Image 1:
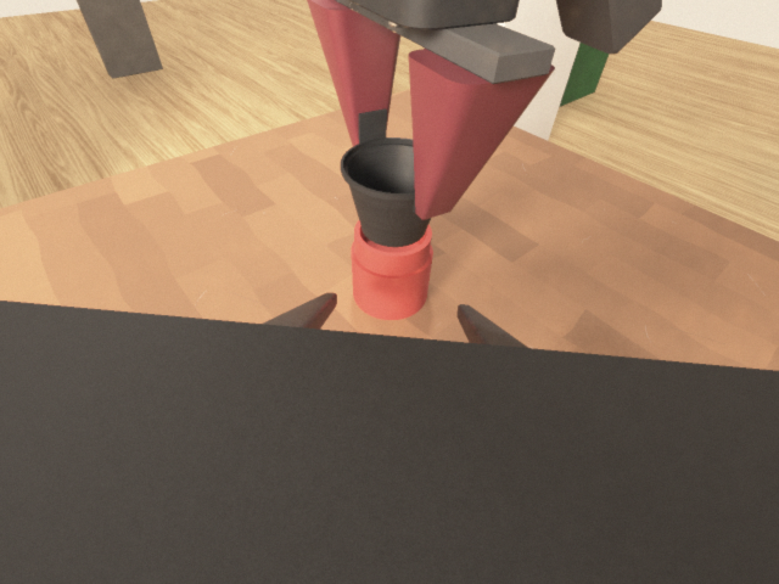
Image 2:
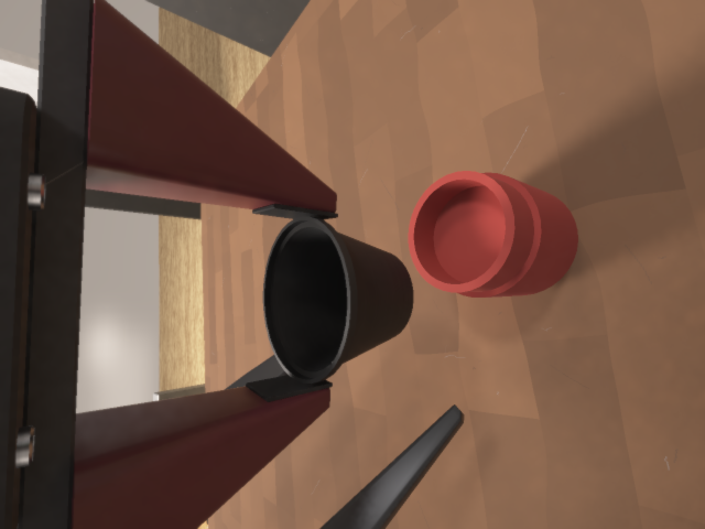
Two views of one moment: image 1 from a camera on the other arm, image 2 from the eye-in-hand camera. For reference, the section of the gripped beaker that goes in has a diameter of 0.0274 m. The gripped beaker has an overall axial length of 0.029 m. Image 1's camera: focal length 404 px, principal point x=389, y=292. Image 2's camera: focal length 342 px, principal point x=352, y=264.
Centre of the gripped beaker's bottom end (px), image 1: x=393, y=226
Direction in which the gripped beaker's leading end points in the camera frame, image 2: [0.77, 0.03, 0.64]
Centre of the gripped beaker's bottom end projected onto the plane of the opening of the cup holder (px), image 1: x=392, y=262

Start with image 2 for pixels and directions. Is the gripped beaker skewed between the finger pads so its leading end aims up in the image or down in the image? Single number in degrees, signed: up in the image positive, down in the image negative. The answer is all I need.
0
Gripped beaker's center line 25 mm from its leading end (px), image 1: x=396, y=173
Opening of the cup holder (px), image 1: x=393, y=230

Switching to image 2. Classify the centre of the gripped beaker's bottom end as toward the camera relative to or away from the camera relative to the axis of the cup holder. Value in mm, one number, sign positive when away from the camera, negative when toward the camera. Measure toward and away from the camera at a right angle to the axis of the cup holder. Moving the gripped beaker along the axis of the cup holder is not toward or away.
11.4

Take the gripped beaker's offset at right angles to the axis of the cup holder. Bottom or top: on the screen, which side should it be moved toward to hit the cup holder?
top

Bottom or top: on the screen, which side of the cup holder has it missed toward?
bottom
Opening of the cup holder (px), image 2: x=454, y=232
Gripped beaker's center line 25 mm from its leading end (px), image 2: x=311, y=297
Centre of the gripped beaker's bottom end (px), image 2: x=379, y=295
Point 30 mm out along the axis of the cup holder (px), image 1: x=395, y=177
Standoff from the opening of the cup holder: 20.8 mm

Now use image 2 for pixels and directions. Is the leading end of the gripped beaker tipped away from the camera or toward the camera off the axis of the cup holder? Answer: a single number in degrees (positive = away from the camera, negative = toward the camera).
0
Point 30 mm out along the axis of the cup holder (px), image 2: x=389, y=221
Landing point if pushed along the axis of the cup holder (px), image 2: x=422, y=293
